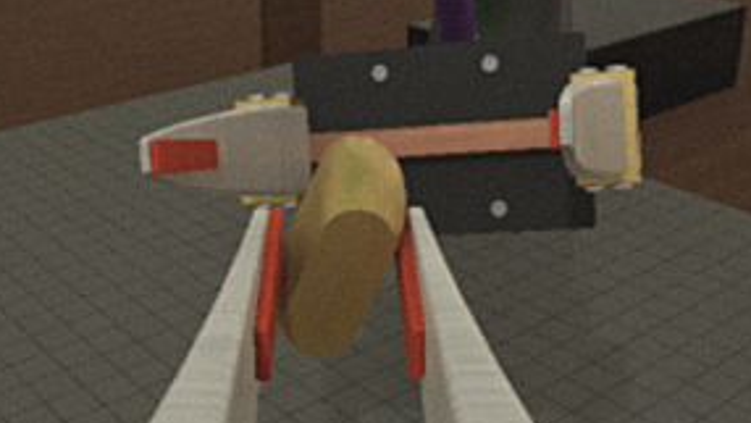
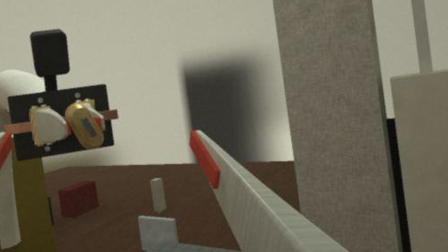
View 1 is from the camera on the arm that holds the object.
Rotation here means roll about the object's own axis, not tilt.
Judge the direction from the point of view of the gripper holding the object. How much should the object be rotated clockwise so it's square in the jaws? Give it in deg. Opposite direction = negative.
-23
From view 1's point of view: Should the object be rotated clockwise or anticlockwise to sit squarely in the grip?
Anticlockwise
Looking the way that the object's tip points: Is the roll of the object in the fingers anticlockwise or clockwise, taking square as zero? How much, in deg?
Clockwise, 23 degrees
